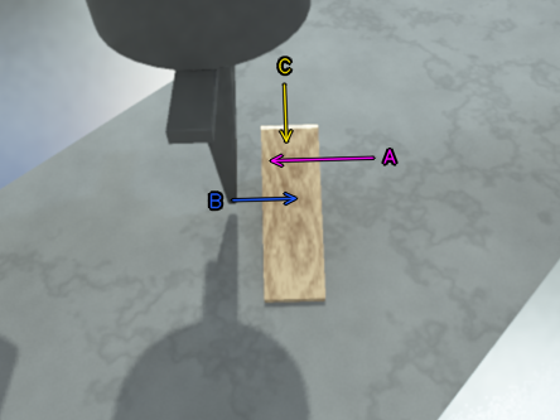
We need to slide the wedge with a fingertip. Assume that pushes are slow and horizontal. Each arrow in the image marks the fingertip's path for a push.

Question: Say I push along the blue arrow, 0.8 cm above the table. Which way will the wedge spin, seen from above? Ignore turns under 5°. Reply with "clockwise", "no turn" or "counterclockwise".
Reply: clockwise
